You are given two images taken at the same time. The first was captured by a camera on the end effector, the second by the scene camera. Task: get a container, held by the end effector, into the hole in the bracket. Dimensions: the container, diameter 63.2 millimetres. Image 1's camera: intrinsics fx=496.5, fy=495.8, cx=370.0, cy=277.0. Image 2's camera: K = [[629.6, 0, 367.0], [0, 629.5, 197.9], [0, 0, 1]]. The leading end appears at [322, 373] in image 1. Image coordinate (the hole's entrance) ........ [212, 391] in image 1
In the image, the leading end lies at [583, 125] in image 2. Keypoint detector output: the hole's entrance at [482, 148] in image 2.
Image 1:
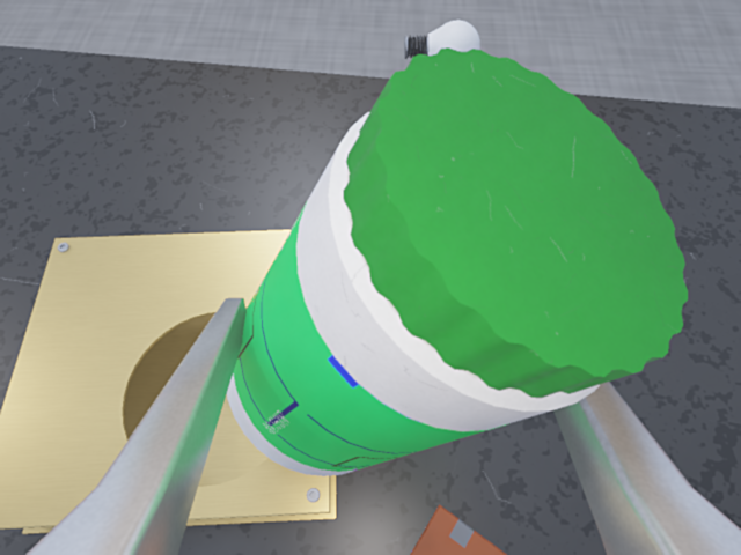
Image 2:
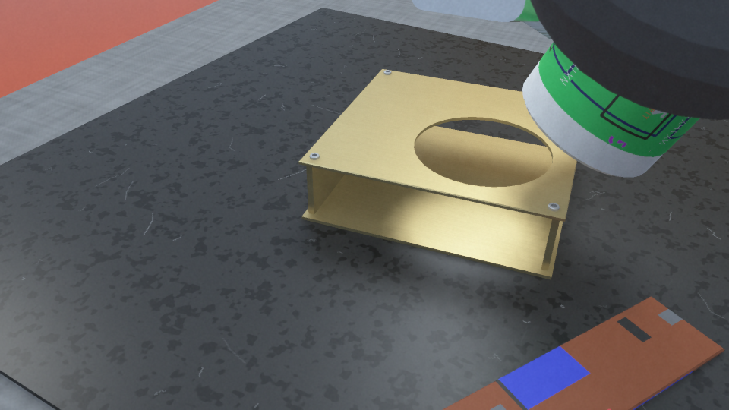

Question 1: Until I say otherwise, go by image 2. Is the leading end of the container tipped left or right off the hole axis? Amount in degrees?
Left, 24°

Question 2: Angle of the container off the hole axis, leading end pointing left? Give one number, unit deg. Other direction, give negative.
+24

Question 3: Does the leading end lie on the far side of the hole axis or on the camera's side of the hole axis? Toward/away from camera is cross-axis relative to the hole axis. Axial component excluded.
Camera's side

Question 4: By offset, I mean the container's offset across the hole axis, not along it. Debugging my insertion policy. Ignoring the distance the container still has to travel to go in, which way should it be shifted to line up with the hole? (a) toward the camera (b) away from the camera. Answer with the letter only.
b

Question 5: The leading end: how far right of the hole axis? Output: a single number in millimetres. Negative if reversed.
+41.6

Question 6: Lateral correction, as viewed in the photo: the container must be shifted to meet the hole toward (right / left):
Left

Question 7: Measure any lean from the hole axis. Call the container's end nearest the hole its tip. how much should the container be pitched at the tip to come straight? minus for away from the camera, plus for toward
+3°

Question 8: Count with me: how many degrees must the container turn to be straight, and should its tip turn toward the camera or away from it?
3 degrees, toward the camera.
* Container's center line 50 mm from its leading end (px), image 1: [390, 317]
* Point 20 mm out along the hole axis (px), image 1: [196, 374]
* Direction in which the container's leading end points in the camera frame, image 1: [-0.42, 0.43, 0.80]
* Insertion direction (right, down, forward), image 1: [0.00, 0.48, 0.88]
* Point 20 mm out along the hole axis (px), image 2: [487, 110]
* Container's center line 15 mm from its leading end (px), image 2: [606, 99]
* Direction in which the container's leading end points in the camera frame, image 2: [-0.39, 0.64, 0.66]
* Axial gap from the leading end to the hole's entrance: 21.8 mm
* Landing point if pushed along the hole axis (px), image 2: [573, 168]
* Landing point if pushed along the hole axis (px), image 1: [327, 392]
